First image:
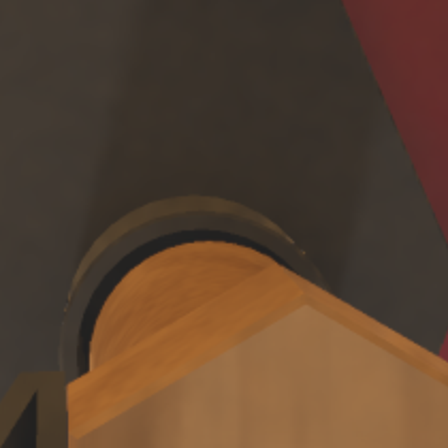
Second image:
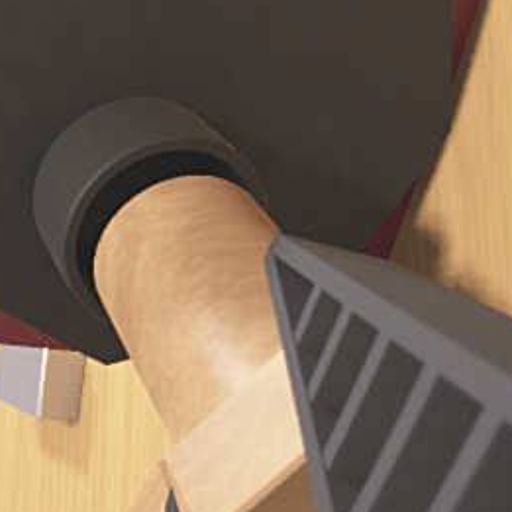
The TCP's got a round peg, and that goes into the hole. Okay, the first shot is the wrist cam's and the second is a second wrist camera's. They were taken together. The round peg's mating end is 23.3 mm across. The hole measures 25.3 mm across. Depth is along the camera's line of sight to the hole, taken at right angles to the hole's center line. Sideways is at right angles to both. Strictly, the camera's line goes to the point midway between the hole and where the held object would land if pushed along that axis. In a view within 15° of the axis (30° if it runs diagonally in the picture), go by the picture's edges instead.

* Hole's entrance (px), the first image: (203,357)
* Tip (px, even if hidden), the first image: (207,358)
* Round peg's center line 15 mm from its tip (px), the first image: (227,399)
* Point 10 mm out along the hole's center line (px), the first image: (209,381)
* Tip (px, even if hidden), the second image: (178,249)
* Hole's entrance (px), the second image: (169,238)
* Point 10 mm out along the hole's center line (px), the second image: (197,274)
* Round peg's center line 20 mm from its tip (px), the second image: (234,334)
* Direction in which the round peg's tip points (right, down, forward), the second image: [-0.28, -0.31, 0.91]
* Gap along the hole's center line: 0.0024 m
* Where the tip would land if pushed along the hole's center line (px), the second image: (171,241)
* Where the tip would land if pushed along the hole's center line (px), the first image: (206,353)

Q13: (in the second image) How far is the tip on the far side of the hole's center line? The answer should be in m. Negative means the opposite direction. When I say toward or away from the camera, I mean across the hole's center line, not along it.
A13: 0.0005

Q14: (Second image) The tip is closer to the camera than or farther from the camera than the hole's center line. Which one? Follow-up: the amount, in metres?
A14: 0.0005 m farther

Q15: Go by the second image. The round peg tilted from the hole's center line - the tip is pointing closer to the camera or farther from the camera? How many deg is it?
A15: 1° closer
